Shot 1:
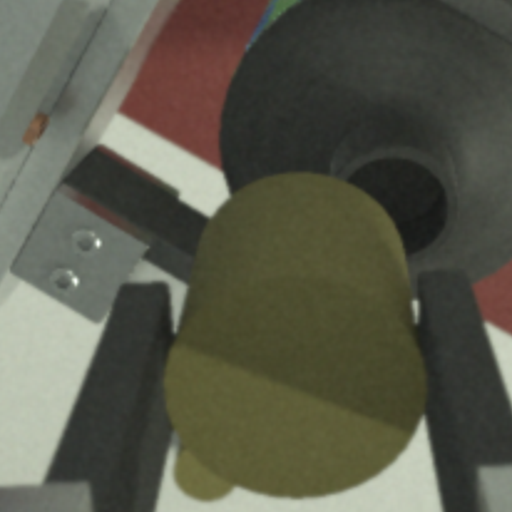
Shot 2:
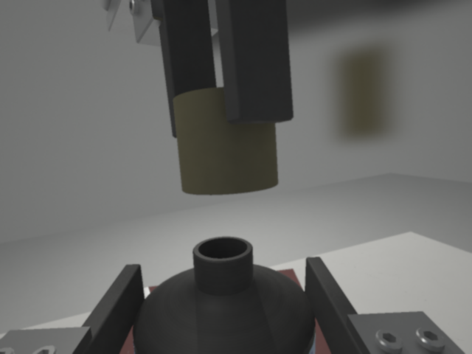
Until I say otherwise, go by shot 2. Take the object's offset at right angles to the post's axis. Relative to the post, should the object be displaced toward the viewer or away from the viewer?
Away from the viewer

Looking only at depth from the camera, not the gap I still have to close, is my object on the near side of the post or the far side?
It's on the near side.

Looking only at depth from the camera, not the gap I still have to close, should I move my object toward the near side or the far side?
Toward the far side.

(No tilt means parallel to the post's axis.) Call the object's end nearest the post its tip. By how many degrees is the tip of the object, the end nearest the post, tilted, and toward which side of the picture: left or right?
2° to the right

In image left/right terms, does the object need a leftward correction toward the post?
Yes

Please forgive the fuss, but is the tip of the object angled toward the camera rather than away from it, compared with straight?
Yes

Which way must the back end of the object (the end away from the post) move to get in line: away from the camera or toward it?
Toward it
